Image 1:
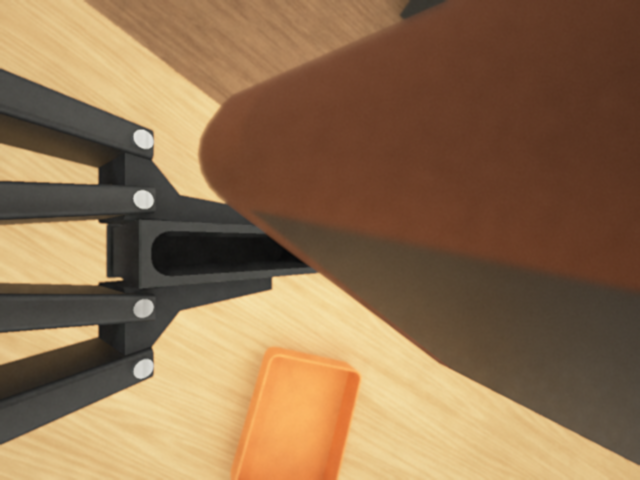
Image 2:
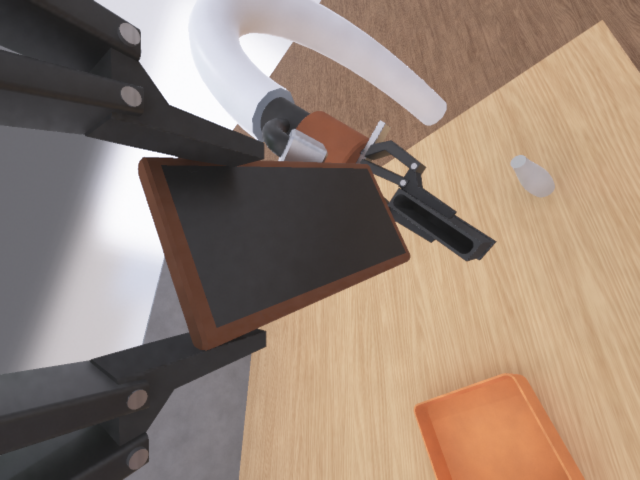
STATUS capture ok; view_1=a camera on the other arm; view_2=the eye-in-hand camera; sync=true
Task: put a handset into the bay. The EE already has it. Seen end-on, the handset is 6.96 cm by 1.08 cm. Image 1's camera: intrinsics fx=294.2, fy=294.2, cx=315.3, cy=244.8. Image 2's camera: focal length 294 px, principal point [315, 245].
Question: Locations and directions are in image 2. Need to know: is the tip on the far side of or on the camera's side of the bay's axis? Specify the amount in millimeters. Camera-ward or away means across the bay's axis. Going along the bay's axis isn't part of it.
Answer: Far side, 13.3 mm
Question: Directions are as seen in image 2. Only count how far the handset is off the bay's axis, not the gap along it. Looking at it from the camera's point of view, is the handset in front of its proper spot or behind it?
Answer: behind
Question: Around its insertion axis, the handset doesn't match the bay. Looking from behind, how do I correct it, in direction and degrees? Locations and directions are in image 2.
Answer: Counter-clockwise by 30°
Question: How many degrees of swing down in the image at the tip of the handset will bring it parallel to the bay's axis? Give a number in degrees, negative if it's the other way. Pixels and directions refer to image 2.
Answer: 10
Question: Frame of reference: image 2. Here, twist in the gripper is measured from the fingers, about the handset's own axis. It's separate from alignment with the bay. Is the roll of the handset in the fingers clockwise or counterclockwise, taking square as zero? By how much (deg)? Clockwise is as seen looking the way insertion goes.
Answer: Counterclockwise, 22 degrees
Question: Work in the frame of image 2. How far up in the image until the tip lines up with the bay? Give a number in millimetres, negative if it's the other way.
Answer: -2.0
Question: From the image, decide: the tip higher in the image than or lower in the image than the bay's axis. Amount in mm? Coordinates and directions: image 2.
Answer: Higher, 2.0 mm
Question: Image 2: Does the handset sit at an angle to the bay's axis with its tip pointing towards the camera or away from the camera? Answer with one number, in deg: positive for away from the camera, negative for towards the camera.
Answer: -5
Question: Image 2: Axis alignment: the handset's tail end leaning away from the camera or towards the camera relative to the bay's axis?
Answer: Away
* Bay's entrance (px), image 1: [271, 251]
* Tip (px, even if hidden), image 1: [385, 283]
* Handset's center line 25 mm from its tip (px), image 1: [592, 356]
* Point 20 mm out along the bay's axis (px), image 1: [309, 253]
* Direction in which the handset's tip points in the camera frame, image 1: [-0.64, -0.19, 0.74]
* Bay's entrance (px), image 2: [430, 222]
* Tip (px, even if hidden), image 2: [383, 212]
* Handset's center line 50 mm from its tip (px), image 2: [333, 221]
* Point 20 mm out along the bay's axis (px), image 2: [421, 221]
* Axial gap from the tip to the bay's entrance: 54.5 mm
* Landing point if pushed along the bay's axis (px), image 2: [413, 217]
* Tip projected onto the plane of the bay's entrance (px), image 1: [234, 265]
